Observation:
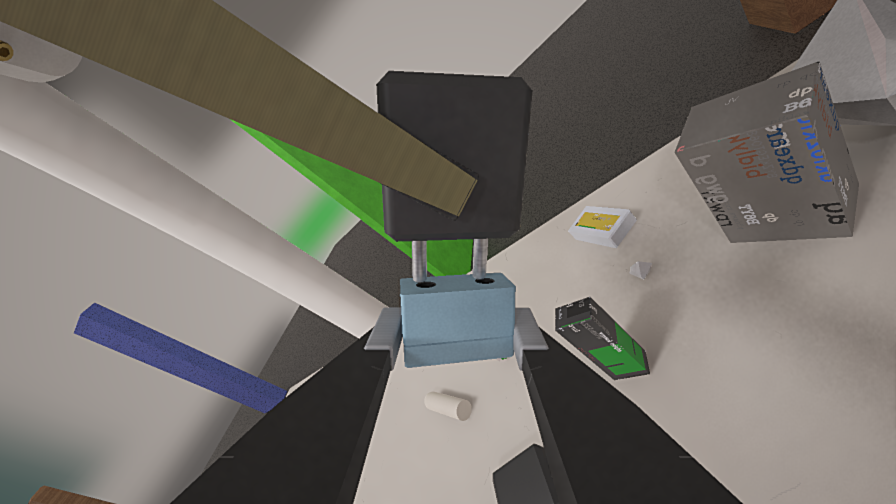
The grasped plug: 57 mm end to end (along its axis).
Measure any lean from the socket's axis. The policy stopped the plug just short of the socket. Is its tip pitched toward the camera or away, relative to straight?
Its tip is pitched away from the camera.
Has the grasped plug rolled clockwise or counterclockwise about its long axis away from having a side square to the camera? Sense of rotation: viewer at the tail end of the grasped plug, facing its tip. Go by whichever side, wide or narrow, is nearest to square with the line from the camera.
Counterclockwise
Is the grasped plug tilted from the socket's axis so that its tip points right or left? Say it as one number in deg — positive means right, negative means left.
-2
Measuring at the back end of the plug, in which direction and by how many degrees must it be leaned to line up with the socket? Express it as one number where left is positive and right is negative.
+2°
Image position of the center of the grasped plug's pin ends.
(449, 278)
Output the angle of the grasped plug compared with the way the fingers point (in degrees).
62°
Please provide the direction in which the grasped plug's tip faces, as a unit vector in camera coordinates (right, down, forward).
[-0.02, 0.93, 0.35]
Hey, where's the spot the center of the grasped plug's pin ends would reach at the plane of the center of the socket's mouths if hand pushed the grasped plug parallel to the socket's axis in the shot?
(450, 283)
